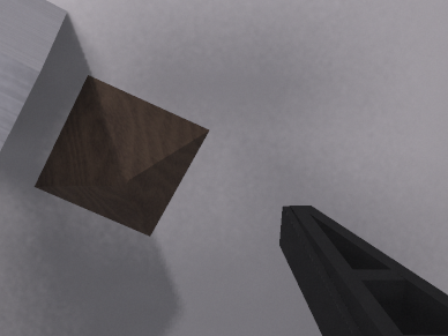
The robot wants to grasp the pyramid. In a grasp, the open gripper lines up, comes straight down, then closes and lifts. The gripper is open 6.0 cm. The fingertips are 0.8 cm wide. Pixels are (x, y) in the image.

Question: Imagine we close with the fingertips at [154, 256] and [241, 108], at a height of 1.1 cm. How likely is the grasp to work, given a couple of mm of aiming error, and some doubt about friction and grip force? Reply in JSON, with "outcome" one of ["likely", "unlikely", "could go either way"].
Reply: {"outcome": "unlikely"}
